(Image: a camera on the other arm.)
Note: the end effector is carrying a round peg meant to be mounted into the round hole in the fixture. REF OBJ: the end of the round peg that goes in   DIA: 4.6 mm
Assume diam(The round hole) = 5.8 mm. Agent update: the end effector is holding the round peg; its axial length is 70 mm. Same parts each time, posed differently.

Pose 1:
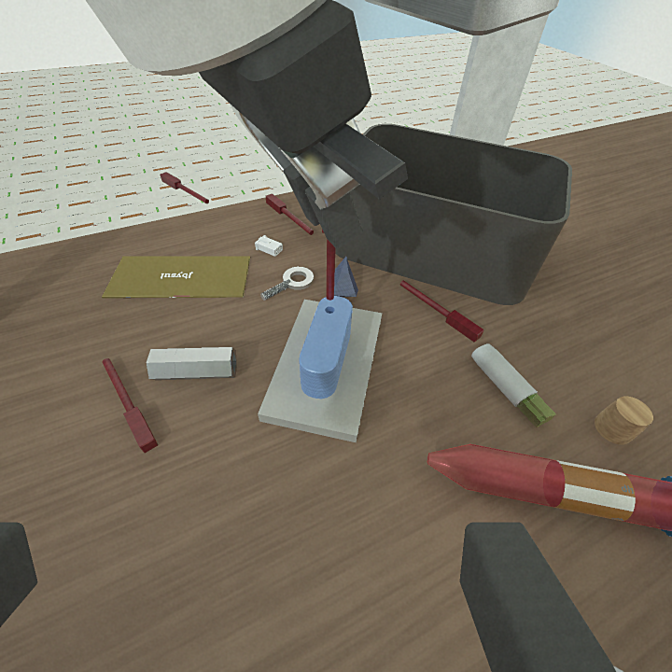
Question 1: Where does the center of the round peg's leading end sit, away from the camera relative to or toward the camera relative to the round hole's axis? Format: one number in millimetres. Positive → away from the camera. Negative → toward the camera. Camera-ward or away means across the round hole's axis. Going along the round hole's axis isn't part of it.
0.1
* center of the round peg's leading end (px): (330, 297)
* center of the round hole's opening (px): (329, 309)

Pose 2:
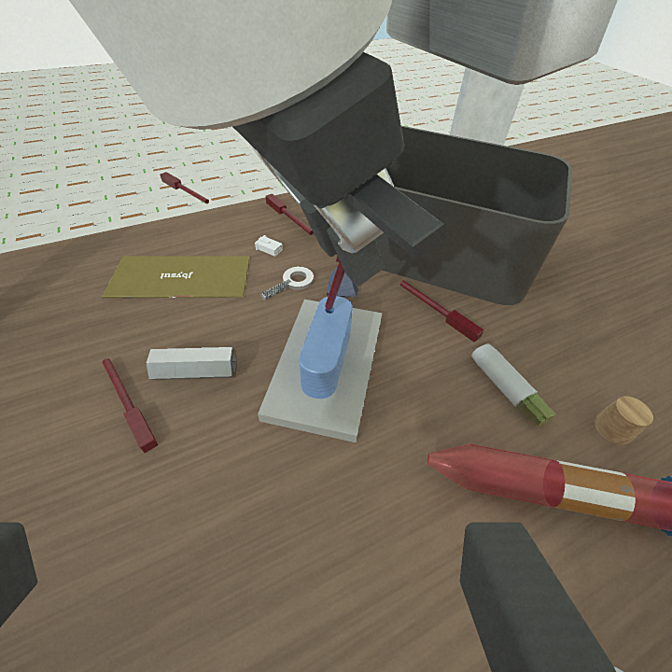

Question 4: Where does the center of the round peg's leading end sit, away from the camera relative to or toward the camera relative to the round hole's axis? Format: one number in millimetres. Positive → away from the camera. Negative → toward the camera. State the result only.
-2.0
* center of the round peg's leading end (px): (328, 306)
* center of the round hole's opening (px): (329, 309)

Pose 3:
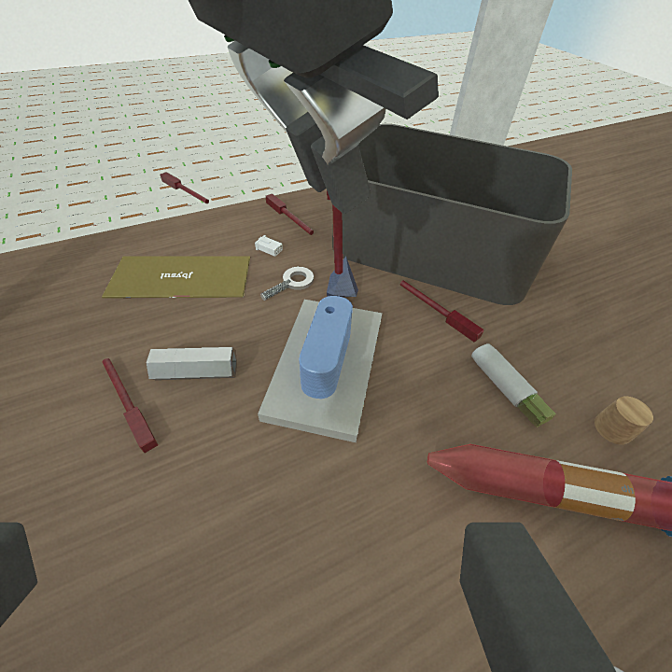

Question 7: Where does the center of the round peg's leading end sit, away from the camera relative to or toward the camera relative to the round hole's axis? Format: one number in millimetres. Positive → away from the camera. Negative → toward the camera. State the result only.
2.3
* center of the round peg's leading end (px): (338, 271)
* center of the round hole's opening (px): (329, 309)
